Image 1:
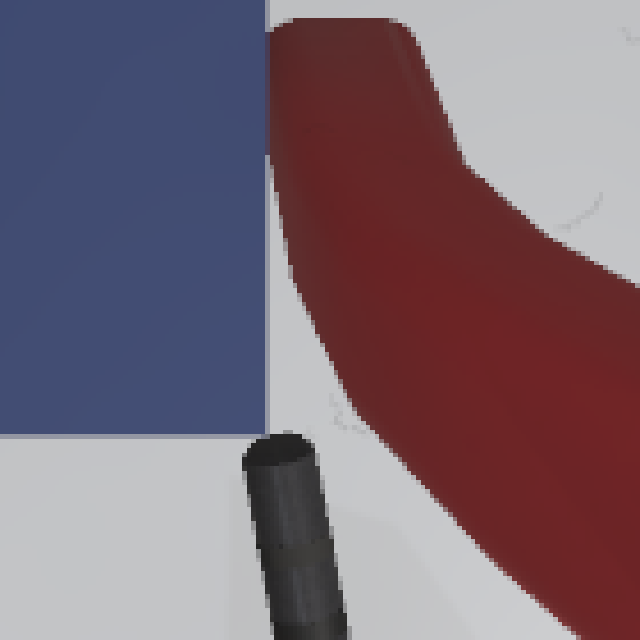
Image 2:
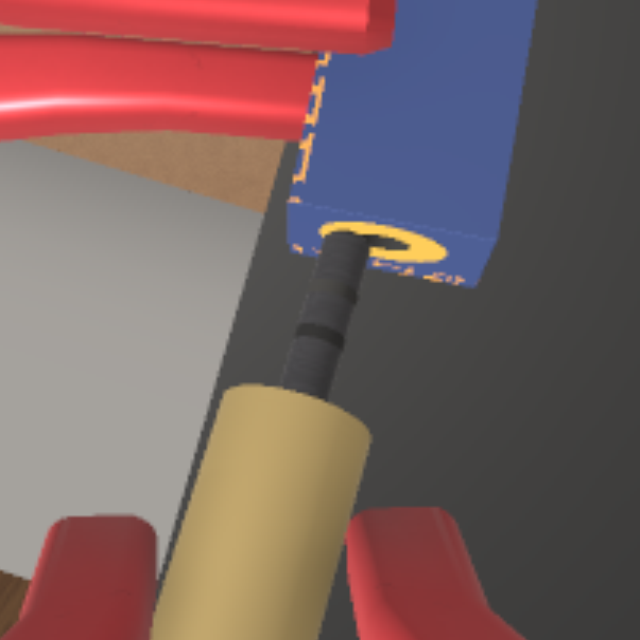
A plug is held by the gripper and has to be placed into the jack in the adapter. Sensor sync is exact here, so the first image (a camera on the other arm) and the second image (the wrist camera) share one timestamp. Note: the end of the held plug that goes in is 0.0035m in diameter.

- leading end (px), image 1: (276, 441)
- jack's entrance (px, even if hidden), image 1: (123, 380)
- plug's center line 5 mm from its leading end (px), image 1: (296, 550)
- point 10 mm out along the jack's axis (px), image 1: (123, 589)
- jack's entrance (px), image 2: (383, 242)
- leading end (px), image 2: (349, 237)
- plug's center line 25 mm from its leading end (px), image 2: (250, 575)
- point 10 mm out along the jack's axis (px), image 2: (358, 371)
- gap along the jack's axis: 0.20 cm
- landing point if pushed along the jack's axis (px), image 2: (354, 211)
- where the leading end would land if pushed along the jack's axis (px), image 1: (276, 399)

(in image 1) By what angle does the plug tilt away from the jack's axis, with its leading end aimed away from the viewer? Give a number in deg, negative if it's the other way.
4

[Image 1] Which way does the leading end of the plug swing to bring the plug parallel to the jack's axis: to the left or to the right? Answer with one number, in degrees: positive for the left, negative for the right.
-11

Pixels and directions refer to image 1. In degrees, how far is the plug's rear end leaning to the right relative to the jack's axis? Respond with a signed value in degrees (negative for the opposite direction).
11

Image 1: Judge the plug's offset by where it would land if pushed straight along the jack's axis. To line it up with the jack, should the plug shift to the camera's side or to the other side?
the other side

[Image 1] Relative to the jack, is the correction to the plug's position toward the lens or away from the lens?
Away from the lens

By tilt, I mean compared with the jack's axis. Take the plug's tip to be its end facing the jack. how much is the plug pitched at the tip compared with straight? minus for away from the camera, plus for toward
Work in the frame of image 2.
-10°

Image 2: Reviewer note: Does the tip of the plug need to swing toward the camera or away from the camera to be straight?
The tip needs to swing 10° toward the camera.

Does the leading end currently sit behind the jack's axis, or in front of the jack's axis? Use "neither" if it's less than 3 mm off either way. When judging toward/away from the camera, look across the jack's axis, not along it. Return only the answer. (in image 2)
in front

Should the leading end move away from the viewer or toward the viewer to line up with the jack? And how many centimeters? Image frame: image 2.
away, 0.71 cm
